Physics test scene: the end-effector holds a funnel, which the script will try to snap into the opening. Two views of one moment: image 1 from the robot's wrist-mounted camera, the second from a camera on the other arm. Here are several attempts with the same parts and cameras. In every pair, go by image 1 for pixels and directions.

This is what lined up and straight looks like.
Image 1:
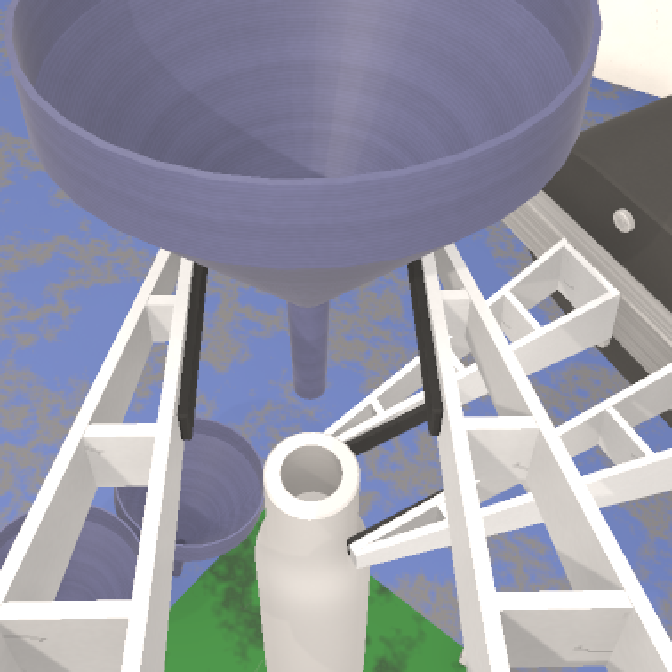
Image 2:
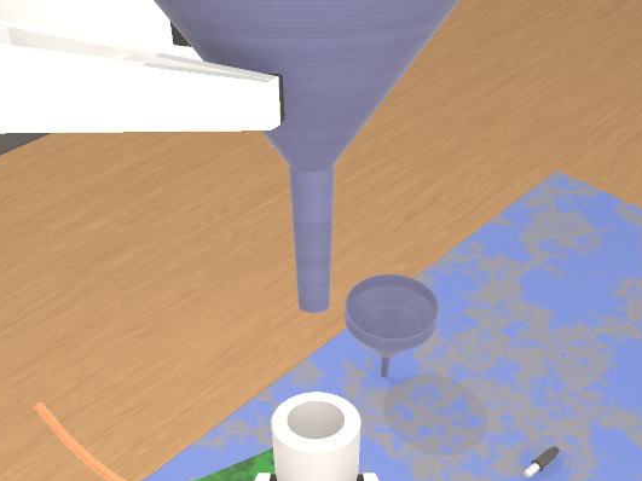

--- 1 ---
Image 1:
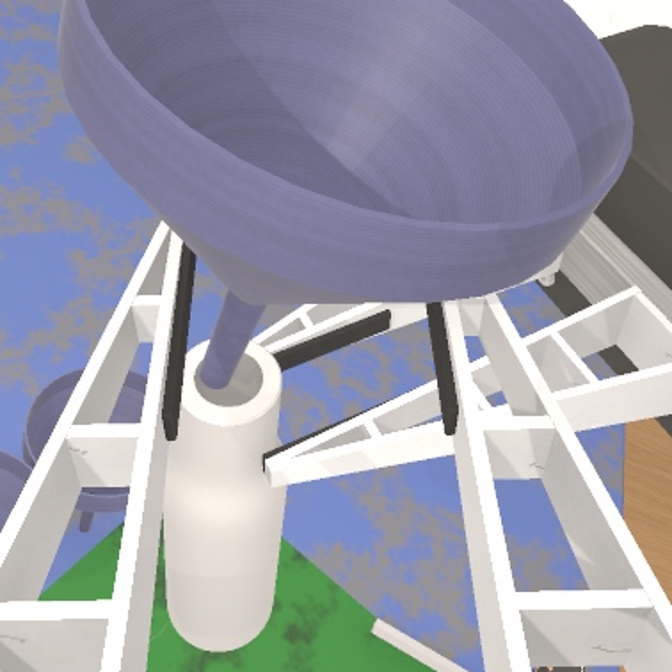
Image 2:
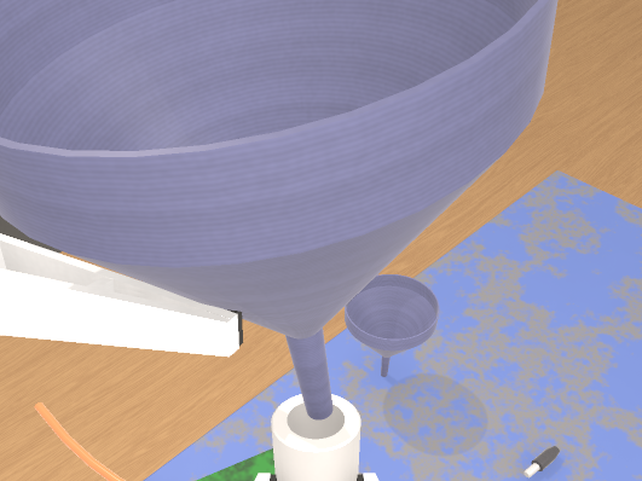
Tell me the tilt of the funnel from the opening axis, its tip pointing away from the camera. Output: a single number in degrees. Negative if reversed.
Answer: 2

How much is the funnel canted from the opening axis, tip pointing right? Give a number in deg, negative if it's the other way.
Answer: -13

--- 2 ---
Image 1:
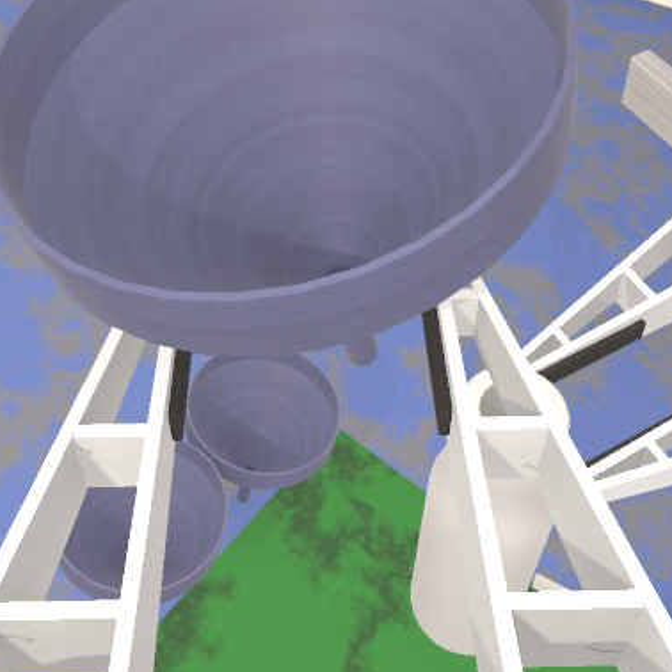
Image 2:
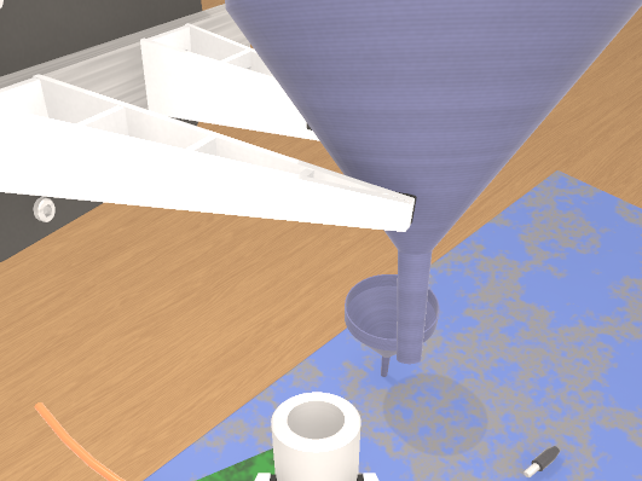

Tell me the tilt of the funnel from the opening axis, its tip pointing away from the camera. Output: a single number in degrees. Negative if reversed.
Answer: 8

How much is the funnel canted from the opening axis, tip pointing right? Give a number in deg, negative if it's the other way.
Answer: 9

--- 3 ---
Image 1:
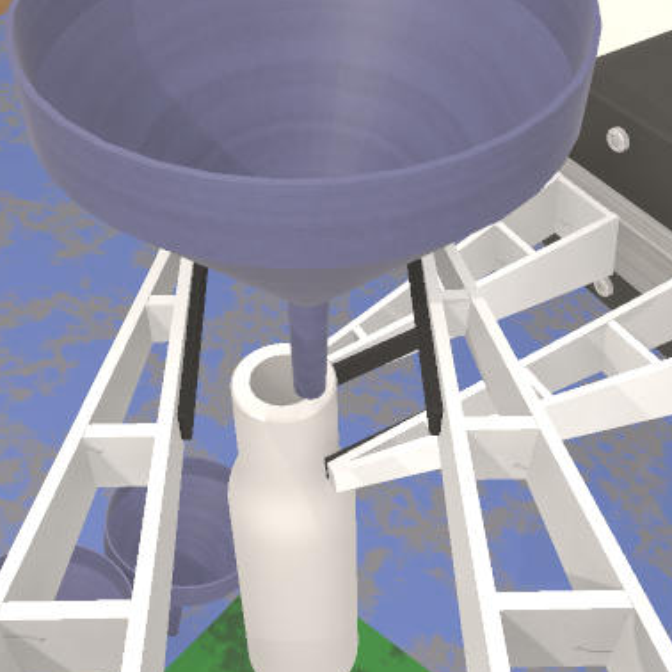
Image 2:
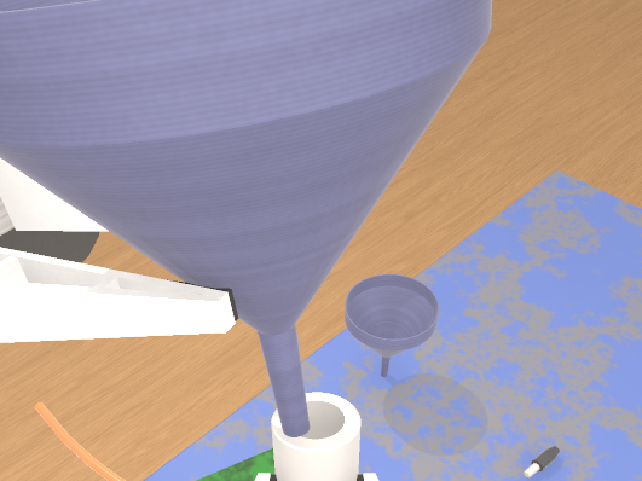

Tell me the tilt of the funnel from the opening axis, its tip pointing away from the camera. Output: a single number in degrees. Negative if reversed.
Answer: 7

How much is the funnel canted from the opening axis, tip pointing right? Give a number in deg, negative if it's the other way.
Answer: -1
